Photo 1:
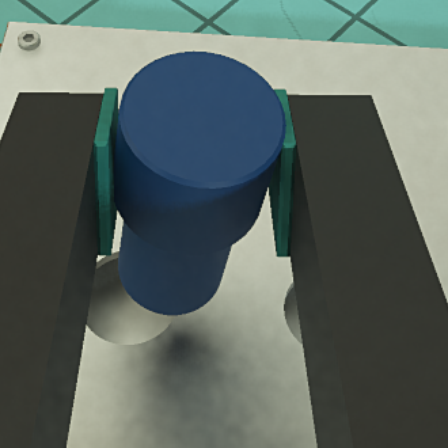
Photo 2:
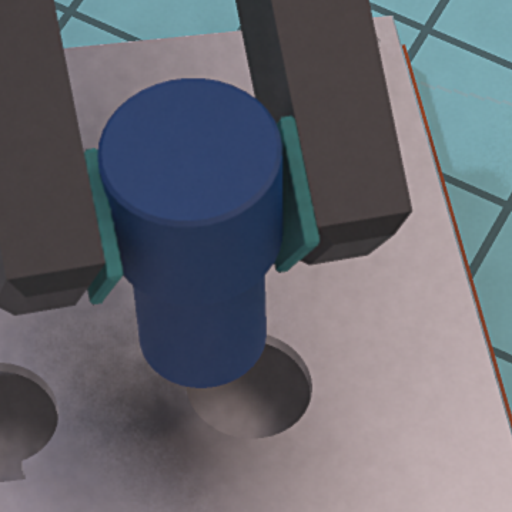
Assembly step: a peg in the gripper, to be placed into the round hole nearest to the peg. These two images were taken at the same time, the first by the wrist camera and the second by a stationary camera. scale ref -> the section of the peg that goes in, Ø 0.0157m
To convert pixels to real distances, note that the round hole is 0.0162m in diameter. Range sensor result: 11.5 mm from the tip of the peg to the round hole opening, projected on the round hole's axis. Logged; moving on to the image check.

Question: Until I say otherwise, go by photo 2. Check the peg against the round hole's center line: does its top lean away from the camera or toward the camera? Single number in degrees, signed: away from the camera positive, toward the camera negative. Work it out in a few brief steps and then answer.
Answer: If it were straight, the peg would be seen about 34° from end-on
It's seen about 32° from end-on
Its top leans 34 - 32 = 2° toward the camera, so its tip points away from the camera
Answer: -2
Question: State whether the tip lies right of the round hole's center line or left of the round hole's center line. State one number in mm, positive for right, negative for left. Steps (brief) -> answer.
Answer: Tip at (202, 336), round hole at (248, 384)
Gap along the axis ≈ 11.5 mm
Pushed straight in, it lands at (195, 386)
Its miss has a component of 52.2 px left
Scale that way ≈ 7.87 px/mm
Offset = 52.2 / 7.87 = 6.6 mm
Answer: -6.6
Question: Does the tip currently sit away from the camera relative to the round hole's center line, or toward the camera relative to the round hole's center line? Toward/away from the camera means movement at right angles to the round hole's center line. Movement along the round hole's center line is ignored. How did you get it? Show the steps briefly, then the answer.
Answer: Photo 2: tip at (202, 336), round hole at (248, 384)
Photo 1: tip at (170, 267), round hole at (129, 295)
Let g be the gap along the axis, d the offset away from photo 2's camera, and s the offset to the right in photo 2
s ≈ -6.6 mm
In photo 2 it looks 4.8 mm out along the axis: 0.54 g + 0.84 d + 0.02 s = 4.8
In photo 1 it looks 3.2 mm out along the axis: 0.44 g - 0.77 d + 0.46 s = 3.2
Solving: g = 11.5 mm, d = -1.5 mm
Answer: Toward
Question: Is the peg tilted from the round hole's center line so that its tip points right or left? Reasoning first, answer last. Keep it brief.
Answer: Tip at (202, 336)
30 mm back along its center line: (192, 195)
If it were straight, that would be at (223, 190)
The difference has a component of 29.6 px left
At about 8.93 px/mm, that's 29.6 / 8.93 = 3.3 mm
Its top leans asin(3.3 / 30) = 6° that way, so its tip points right
Answer: Right
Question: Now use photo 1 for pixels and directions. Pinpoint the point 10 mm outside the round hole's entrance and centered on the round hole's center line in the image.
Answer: (126, 265)
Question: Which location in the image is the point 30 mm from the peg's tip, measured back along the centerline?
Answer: (194, 154)
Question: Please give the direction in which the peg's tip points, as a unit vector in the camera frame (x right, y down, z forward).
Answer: [-0.13, 0.67, 0.73]
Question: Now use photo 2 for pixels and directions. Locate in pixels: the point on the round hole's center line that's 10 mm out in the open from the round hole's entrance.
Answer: (256, 341)
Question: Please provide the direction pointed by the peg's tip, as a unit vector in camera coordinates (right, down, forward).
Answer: [0.09, 0.49, 0.87]
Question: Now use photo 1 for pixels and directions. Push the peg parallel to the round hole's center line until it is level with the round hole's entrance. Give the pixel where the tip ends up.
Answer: (171, 302)
